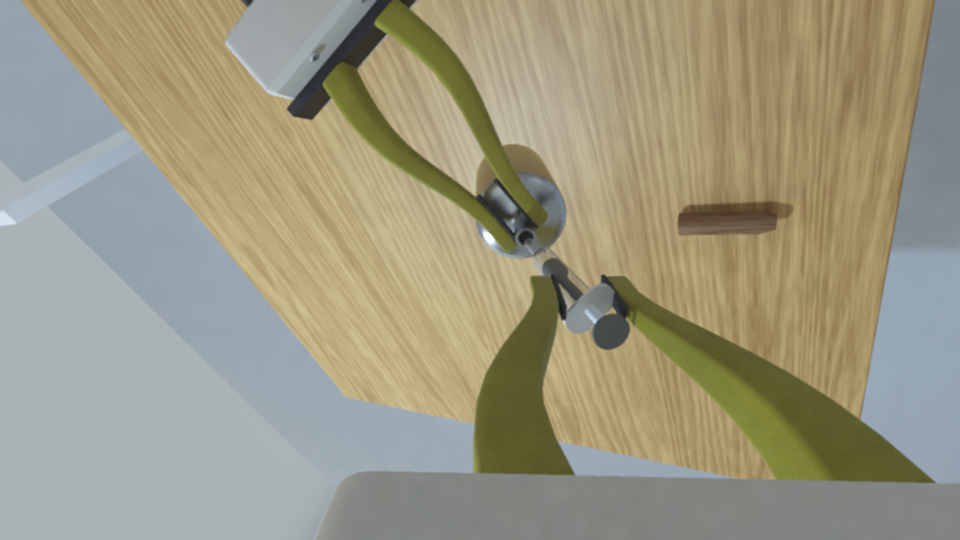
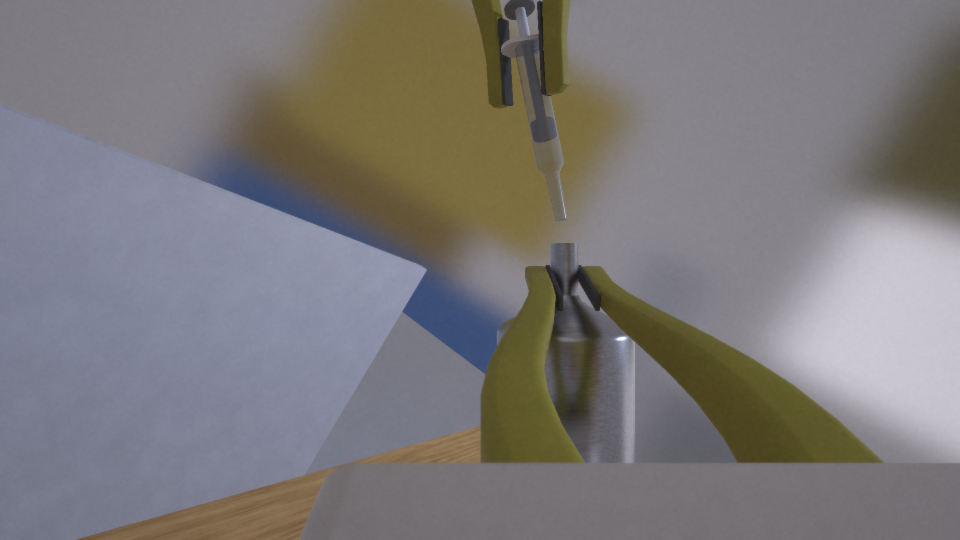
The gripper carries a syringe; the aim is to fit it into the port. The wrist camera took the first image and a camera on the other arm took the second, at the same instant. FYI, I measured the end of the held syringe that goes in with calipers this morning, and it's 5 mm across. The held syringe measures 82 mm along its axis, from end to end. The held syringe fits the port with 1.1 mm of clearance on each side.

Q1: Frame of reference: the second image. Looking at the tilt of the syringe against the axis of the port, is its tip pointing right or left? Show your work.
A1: Tip at [561, 219]
50 mm back along its center line: [535, 87]
If it were straight, that would be at [561, 78]
The difference has a component of 26.9 px left
At about 2.82 px/mm, that's 26.9 / 2.82 = 9.5 mm
Its back end leans asin(9.5 / 50) = 11° that way, so its tip points right
So: right
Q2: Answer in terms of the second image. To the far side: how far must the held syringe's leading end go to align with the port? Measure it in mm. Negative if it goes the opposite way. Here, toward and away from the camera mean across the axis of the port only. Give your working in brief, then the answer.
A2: The second image: tip at [561, 219], port at [564, 243]
The first image: tip at [528, 242], port at [525, 238]
Let g be the gap along the axis, d the offset away from the second image's camera, and s the offset to the right in the second image
s ≈ -1.1 mm
In the second image it looks 8.4 mm out along the axis: 1.0 g - 0.04 d = 8.4
In the first image it looks 2.3 mm out along the axis: 0.37 g + 0.88 d + 0.3 s = 2.3
Solving: g = 8.4 mm, d = -0.5 mm
So: 0.5
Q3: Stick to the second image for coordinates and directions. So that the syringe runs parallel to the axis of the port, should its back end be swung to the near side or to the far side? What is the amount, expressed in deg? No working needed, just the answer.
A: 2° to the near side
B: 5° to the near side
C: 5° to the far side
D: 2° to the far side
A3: B
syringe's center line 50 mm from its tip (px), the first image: [570, 288]
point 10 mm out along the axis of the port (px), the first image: [527, 246]
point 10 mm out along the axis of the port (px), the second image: [564, 215]
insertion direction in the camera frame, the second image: [0.00, 1.00, 0.01]
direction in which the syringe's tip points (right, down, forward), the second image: [0.17, 0.98, -0.10]
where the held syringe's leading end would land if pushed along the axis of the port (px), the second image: [561, 243]
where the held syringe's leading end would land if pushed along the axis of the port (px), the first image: [527, 236]
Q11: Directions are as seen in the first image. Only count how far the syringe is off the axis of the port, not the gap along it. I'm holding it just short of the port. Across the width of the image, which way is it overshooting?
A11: To the right.
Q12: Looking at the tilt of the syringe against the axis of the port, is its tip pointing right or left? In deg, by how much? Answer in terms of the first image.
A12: left, 12°
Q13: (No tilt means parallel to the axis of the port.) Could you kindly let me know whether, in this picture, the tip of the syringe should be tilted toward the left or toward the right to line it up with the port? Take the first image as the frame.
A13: The tip should be tilted toward the right.
